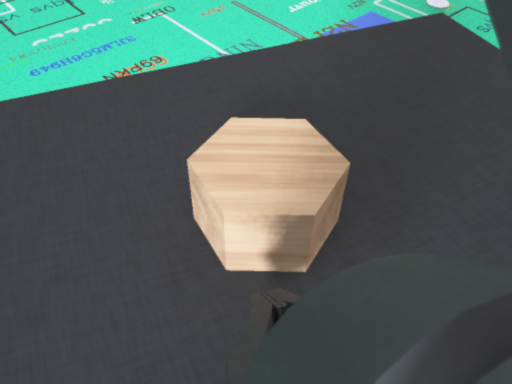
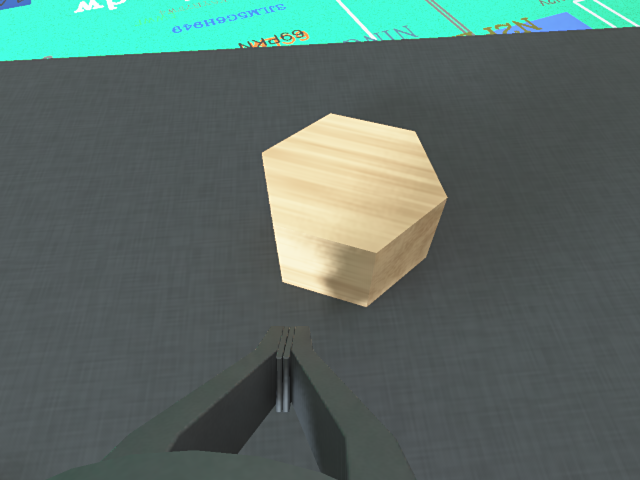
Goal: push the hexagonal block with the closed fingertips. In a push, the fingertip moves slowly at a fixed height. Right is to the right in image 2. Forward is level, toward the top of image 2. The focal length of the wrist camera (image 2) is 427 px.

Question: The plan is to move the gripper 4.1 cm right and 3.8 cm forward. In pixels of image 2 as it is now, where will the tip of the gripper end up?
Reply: (403, 252)

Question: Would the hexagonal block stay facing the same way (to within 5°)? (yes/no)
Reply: no
